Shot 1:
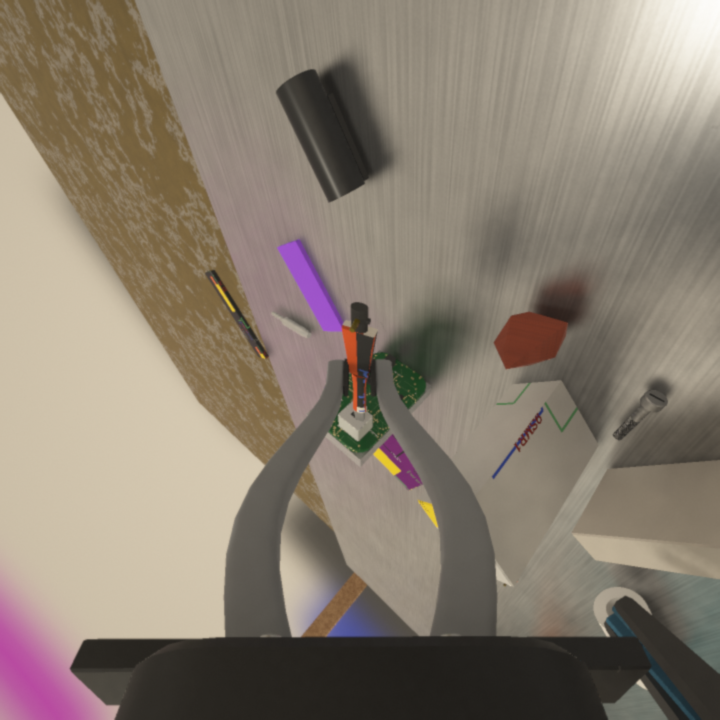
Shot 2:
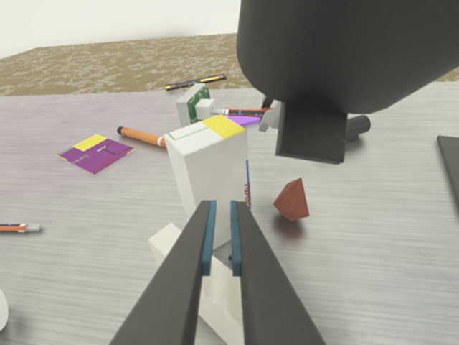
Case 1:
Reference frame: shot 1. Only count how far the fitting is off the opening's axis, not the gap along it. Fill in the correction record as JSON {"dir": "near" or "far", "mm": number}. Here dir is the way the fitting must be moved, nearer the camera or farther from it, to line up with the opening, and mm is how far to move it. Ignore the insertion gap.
{"dir": "far", "mm": 2.2}
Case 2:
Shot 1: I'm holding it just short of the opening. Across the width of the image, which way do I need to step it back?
To the left.
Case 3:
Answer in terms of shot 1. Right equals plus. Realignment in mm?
-2.4 mm
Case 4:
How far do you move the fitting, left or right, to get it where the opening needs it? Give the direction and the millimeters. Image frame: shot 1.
2.4 mm left
